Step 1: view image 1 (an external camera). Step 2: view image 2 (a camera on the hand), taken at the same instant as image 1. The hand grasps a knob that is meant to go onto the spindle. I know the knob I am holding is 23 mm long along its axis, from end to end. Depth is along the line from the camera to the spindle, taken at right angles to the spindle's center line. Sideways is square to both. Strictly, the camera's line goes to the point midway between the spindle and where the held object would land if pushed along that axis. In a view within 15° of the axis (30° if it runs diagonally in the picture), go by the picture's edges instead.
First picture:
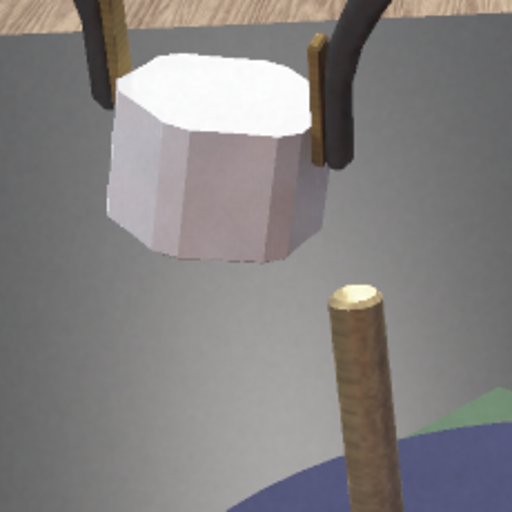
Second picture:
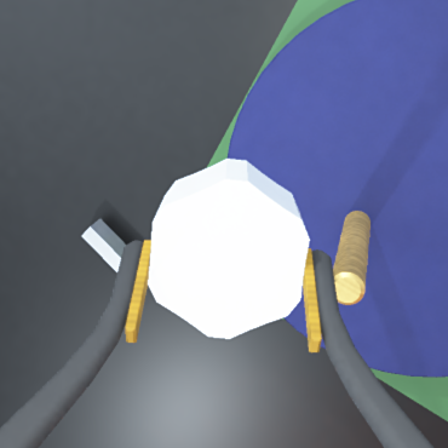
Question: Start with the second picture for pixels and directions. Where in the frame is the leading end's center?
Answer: x=228, y=229
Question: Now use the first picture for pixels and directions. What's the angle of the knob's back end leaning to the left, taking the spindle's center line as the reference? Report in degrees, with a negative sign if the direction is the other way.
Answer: -12
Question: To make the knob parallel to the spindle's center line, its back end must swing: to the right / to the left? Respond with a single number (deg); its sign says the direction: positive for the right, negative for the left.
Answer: -12
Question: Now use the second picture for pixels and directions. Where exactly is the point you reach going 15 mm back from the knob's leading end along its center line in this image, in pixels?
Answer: x=227, y=249
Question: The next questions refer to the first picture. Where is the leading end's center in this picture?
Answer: x=215, y=218
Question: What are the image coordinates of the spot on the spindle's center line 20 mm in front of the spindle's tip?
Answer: x=342, y=177
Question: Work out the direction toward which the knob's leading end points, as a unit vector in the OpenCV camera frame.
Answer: [-0.21, 0.89, 0.40]
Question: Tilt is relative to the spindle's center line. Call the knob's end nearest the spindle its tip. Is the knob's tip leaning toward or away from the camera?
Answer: It's leaning away from the camera.
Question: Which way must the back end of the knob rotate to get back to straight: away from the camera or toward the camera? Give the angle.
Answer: Away from the camera, 5°
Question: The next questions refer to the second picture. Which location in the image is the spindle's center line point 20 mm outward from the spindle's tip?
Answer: x=341, y=324
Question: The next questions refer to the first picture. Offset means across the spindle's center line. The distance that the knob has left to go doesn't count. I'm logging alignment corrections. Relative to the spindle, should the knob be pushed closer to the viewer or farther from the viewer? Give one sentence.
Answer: It should be pushed closer to the viewer.
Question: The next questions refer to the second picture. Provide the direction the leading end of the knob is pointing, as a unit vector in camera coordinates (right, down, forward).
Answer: [0.03, -0.25, 0.97]
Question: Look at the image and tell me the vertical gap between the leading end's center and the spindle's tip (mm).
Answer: 6 mm
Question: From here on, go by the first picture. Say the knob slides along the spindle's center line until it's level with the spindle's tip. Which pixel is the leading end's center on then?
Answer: x=219, y=251
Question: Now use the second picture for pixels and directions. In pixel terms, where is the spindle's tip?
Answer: x=346, y=290
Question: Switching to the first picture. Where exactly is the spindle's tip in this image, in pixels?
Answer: x=354, y=293
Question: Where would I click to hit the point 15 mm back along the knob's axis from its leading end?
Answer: x=224, y=137
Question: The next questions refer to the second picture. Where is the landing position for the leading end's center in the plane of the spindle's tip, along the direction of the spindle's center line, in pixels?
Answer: x=234, y=222
